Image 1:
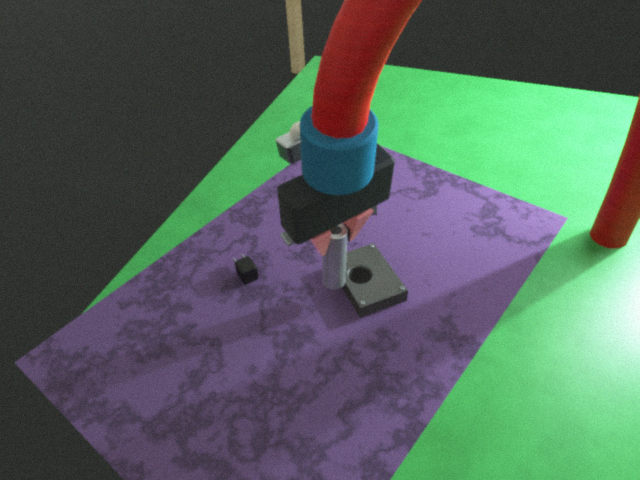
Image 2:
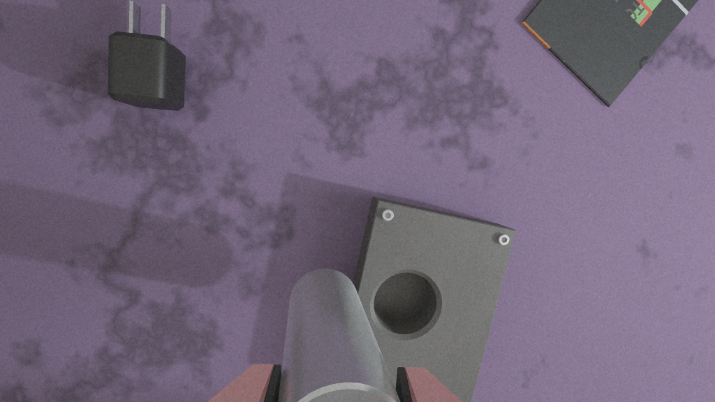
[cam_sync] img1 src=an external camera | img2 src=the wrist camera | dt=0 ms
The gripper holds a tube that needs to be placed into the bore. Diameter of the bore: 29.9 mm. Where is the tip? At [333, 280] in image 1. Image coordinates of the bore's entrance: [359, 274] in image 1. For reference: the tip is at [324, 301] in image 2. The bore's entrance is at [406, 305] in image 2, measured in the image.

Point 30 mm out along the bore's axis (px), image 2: [423, 334]
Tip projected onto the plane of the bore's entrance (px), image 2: [324, 295]
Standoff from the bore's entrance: 8 mm
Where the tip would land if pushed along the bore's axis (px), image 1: [333, 284]
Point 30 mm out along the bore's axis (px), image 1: [360, 258]
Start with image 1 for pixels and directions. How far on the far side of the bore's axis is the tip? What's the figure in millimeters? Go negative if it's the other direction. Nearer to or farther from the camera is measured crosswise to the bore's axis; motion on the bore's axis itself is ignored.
-18
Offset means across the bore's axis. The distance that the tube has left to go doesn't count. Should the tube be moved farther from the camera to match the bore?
Yes
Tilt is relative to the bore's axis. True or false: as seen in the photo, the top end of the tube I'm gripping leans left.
False
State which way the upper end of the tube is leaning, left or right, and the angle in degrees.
Right, 2 degrees
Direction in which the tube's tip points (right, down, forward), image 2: [-0.14, -0.10, 0.99]
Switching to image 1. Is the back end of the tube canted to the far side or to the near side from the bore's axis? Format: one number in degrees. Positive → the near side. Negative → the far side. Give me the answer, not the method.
-2
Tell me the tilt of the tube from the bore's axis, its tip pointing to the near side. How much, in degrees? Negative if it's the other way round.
2
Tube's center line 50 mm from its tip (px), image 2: [332, 362]
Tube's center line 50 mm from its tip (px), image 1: [334, 252]
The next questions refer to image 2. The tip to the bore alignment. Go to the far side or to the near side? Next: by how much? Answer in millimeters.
Far side, 16 mm
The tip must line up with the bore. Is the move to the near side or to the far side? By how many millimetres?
Far side, 16 mm
